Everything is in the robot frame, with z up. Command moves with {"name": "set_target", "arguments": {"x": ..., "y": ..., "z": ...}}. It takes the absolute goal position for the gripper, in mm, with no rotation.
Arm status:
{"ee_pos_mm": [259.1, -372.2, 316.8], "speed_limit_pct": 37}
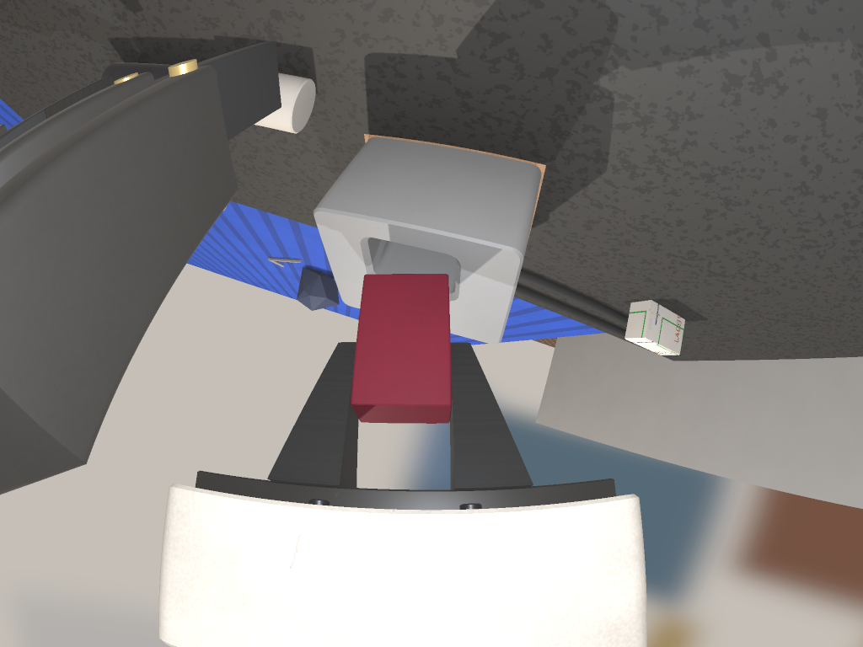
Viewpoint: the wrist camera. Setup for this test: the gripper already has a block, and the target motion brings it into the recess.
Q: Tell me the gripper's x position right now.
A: 259.1

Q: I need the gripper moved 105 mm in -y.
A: {"name": "set_target", "arguments": {"x": 259.1, "y": -477.2, "z": 316.8}}

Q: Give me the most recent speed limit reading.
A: 37%
